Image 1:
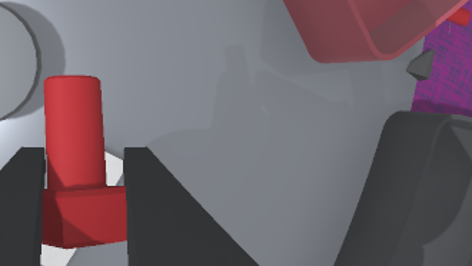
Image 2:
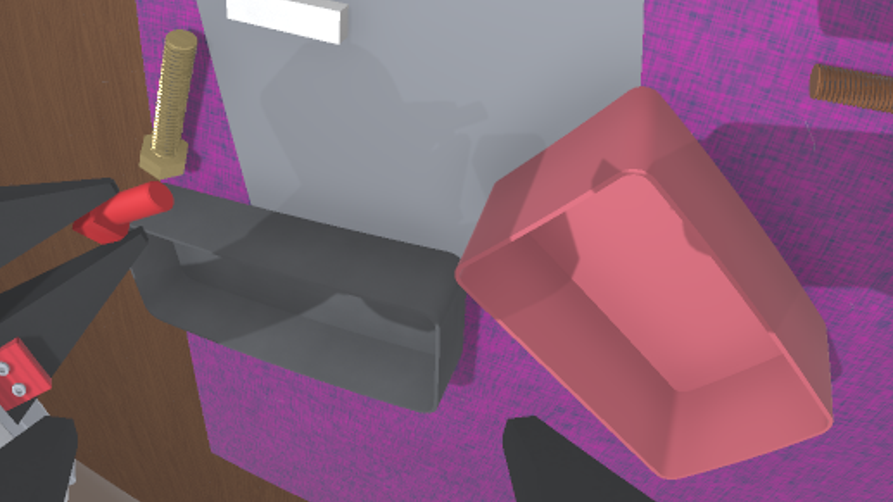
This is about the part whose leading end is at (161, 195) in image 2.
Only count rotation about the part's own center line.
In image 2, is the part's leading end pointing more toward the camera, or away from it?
Toward

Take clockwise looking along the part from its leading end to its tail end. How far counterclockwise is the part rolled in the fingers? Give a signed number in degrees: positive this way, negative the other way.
32

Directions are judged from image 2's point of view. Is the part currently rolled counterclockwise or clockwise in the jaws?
Counterclockwise

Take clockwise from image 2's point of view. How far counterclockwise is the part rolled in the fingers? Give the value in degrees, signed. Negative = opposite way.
32

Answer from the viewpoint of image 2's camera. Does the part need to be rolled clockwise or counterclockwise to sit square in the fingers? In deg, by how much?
Clockwise, 32°
